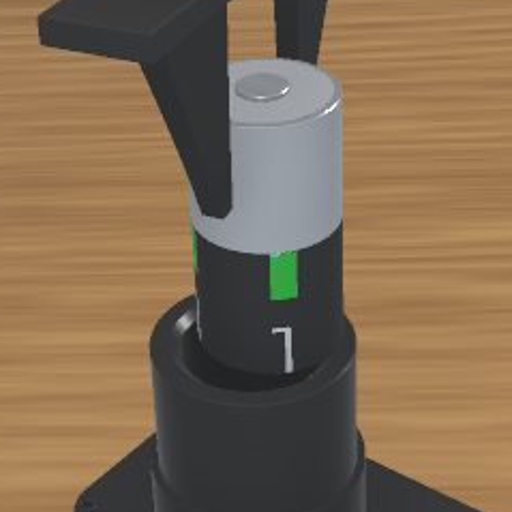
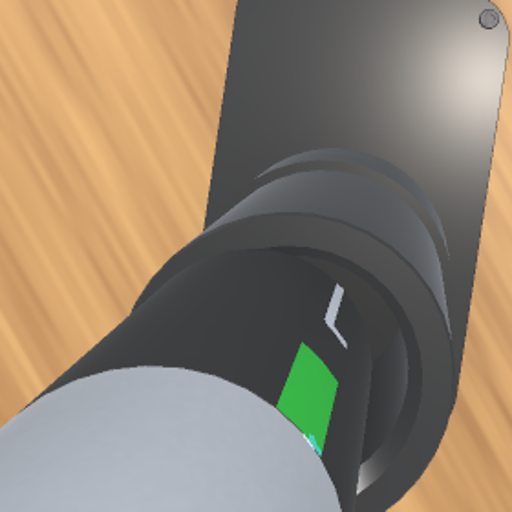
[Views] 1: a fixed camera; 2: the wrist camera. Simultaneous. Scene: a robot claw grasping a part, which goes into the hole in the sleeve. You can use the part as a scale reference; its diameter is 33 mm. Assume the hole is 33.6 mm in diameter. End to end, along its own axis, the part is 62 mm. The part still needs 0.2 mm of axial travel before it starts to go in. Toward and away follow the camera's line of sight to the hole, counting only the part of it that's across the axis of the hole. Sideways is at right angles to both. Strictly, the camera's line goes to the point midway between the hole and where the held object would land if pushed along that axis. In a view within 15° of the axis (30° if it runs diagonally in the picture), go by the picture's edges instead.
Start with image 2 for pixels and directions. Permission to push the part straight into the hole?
No. Shift the part 5.2 mm right. Then slide it straight in.
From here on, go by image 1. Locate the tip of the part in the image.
(270, 329)
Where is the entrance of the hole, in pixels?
(252, 338)
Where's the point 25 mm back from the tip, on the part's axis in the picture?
(267, 236)
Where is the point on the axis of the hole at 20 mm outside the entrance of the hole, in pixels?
(249, 264)
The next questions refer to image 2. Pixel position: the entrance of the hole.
(286, 381)
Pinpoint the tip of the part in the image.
(251, 367)
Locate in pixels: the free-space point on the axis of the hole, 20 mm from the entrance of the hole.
(245, 486)
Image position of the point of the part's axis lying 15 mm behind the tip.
(214, 437)
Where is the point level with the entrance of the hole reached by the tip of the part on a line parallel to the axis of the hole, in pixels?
(252, 366)
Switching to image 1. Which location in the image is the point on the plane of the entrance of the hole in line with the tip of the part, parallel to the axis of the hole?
(270, 330)
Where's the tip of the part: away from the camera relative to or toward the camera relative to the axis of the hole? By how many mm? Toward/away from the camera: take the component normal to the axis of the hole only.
3.0 mm away
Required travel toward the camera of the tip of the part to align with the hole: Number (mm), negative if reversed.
3.0
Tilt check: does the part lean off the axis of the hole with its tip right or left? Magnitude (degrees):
0.0°
